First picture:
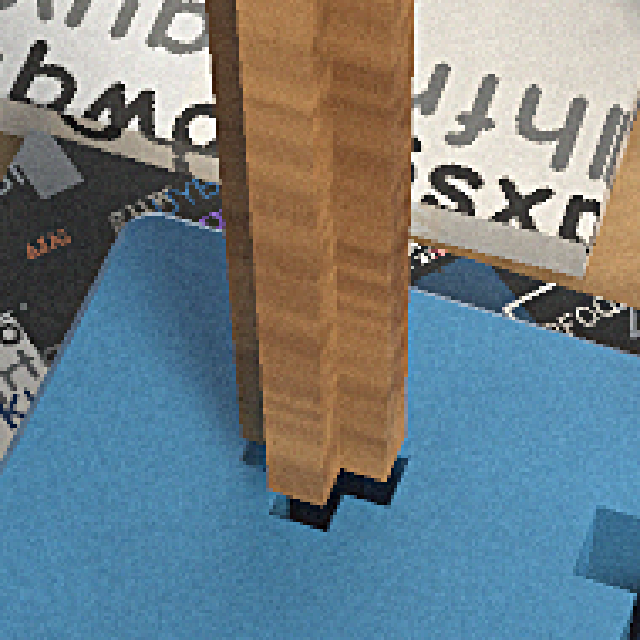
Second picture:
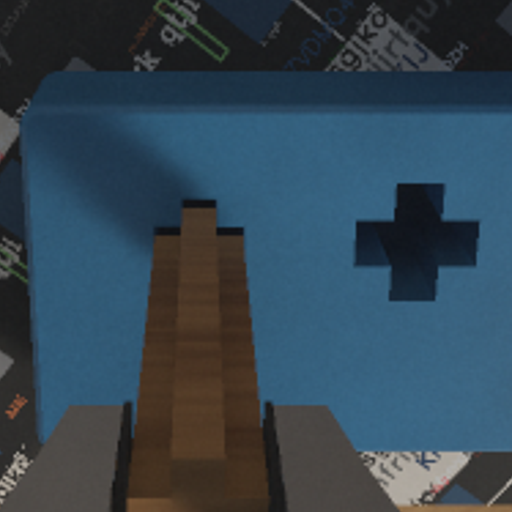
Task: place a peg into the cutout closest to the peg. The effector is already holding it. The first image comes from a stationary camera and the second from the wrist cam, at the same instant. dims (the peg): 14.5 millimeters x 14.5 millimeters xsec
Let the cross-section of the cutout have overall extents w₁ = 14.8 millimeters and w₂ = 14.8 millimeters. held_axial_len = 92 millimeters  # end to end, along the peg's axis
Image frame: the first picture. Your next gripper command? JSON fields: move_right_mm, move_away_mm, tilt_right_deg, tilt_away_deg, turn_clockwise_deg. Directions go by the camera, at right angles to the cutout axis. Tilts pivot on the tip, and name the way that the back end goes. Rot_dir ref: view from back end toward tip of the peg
{"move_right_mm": 0.1, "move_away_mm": 0.1, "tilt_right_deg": 0, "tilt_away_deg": 0, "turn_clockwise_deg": 0}
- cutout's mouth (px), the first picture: (324, 458)
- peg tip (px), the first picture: (323, 436)
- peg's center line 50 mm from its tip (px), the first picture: (312, 85)
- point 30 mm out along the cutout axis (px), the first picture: (319, 271)
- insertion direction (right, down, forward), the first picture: [-0.05, 0.50, 0.87]
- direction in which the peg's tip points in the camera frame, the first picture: [-0.05, 0.50, 0.87]
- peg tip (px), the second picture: (198, 251)
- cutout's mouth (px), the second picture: (199, 243)
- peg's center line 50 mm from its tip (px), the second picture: (198, 365)
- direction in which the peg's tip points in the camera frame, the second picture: [0.00, -0.44, 0.90]
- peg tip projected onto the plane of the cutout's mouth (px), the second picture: (198, 244)
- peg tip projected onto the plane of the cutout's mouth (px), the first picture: (324, 459)

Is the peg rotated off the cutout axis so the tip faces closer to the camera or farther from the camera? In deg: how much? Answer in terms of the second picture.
0°

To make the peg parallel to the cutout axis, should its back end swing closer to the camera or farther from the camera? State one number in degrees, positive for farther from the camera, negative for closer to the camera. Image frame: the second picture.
0
